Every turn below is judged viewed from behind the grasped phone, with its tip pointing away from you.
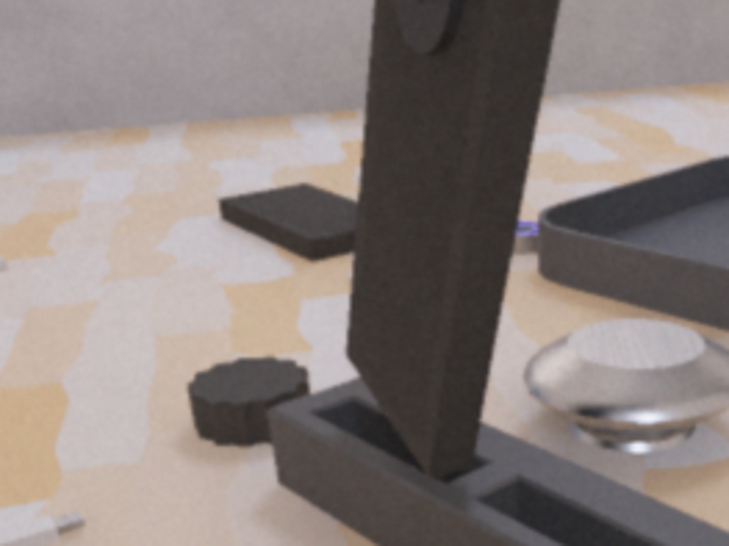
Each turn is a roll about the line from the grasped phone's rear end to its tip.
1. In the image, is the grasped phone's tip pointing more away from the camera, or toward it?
away
